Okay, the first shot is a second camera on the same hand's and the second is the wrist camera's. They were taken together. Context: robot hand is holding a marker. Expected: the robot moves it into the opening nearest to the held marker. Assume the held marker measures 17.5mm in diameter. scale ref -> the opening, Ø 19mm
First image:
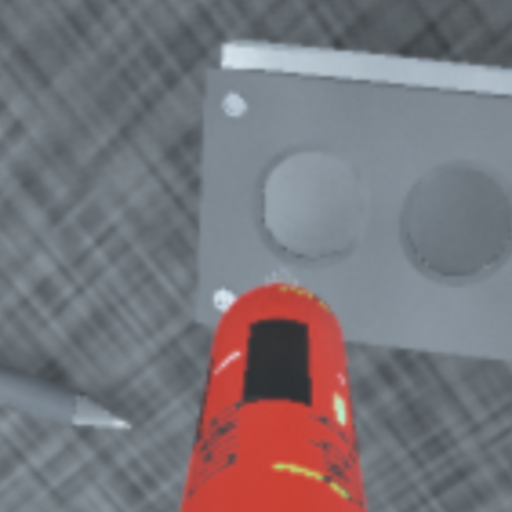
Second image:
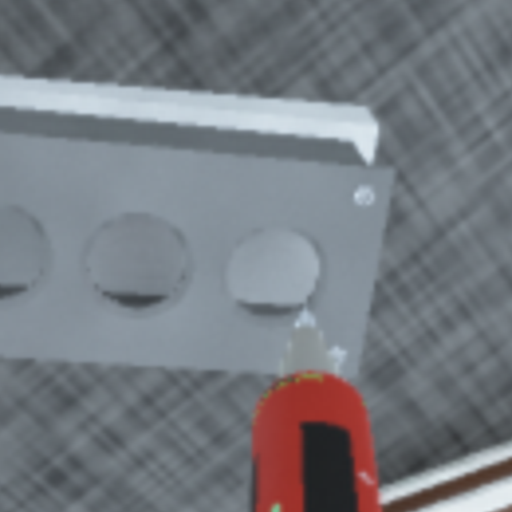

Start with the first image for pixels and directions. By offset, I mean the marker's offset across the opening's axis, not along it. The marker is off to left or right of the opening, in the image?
Left

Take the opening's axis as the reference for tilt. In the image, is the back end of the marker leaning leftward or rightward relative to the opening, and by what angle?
Rightward, 7.4°

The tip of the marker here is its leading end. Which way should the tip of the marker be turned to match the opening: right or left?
Right

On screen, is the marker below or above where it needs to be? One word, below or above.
below

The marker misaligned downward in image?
Yes
